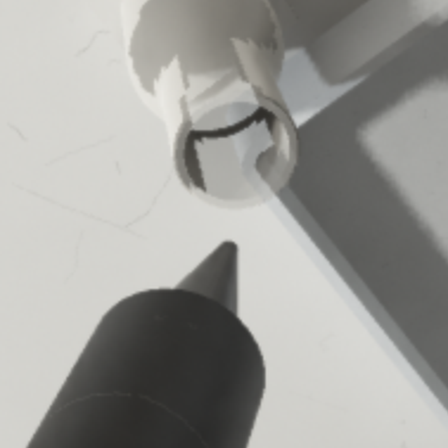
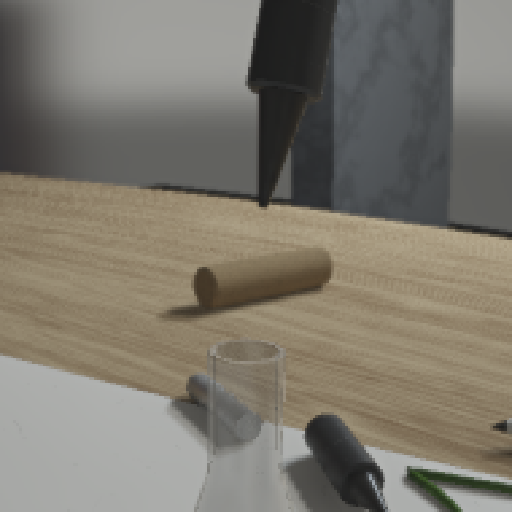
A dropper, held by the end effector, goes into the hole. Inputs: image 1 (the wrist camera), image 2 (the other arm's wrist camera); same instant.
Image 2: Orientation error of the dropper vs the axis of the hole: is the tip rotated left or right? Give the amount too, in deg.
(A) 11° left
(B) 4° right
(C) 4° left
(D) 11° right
A
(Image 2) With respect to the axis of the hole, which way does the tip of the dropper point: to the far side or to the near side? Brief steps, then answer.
If it were straight, the dropper would be seen about 80° from end-on
It's seen about 94° from end-on
Its rear end leans 94 - 80 = 14° to the far side, so its tip points to the near side
=> near side
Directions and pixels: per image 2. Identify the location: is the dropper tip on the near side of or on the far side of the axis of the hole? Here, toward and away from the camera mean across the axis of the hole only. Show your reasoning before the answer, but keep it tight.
Image 2: tip at [262, 208], hole at [246, 350]
Image 1: tip at [228, 249], hole at [236, 152]
Let g be the gap along the axis, d the offset away from image 2's camera, and s the offset to the right in image 2
s ≈ 3.4 mm
In image 2 it looks 32.1 mm out along the axis: 0.94 g + 0.33 d = 32.1
In image 1 it looks -4.3 mm across the axis (right is positive): -0.92 d - 0.4 s = -4.3
Solving: g = 33.0 mm, d = 3.2 mm
=> far side
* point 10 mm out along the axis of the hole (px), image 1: [245, 178]
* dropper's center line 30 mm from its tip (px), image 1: [170, 381]
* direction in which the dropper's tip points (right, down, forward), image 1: [0.29, -0.43, 0.85]
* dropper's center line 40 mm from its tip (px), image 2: [292, 40]
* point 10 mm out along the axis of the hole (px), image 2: [246, 309]
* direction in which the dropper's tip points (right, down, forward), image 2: [-0.18, 0.98, 0.10]
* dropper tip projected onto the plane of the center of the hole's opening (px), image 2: [261, 346]
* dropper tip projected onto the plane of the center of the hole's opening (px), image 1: [203, 149]
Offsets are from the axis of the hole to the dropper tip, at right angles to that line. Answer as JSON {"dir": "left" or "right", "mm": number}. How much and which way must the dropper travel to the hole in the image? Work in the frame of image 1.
{"dir": "right", "mm": 4.3}
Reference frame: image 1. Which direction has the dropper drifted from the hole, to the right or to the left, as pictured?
It has drifted to the left.
